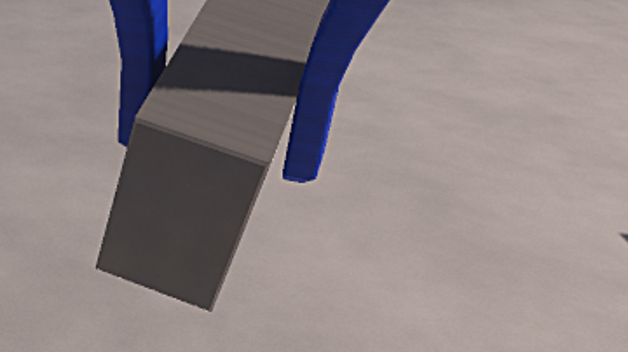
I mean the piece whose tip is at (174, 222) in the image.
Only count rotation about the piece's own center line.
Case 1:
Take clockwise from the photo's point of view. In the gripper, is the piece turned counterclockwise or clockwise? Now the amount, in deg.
clockwise, 9°

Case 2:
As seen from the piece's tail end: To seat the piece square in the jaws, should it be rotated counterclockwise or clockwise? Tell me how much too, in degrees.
clockwise, 9°

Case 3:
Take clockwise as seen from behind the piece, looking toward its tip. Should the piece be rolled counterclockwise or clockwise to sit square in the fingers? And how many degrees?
clockwise, 9°

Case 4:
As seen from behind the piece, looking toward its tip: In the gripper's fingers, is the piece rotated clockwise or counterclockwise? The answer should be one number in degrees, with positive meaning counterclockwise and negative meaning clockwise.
9
